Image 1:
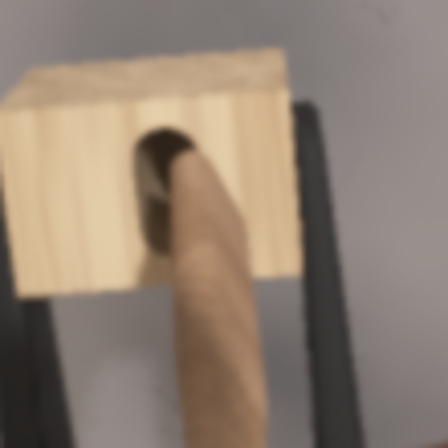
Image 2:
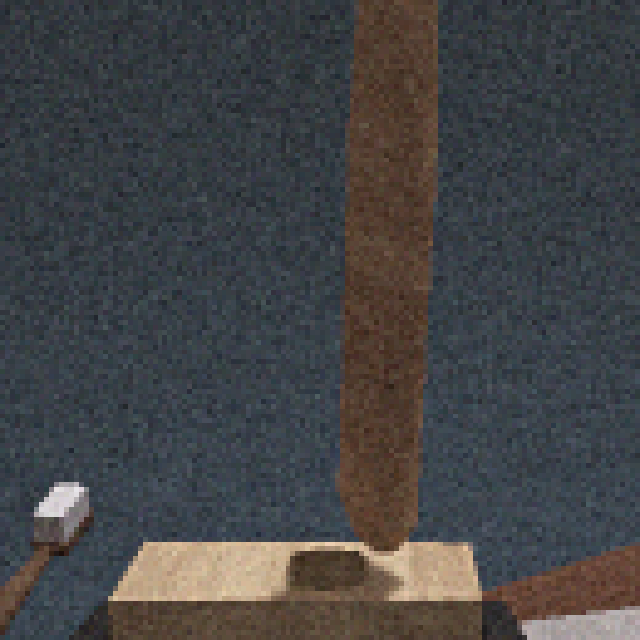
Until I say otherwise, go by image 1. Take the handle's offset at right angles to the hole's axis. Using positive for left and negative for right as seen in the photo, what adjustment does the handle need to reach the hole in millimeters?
+5.5 mm
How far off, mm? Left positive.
-5.5 mm
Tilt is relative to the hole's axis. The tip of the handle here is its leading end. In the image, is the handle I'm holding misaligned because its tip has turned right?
No
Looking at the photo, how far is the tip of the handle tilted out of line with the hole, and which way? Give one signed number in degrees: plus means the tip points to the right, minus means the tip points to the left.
-3°
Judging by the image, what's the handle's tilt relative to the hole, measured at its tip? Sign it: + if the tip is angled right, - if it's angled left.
-3°
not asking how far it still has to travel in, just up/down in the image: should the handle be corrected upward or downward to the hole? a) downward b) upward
a
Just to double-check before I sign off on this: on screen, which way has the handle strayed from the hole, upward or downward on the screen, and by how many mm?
Upward, 1.7 mm
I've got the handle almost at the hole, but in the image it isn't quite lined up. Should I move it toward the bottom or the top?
bottom
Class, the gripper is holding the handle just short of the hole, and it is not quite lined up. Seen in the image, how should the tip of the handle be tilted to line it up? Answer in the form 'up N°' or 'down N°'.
down 11°
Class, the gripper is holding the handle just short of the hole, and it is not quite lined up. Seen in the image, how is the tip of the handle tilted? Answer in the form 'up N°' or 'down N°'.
up 11°
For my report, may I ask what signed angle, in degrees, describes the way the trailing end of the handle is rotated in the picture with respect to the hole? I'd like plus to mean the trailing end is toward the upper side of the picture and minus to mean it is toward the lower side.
-11°
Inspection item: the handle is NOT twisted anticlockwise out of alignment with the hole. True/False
False
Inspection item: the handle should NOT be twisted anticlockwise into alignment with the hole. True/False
True
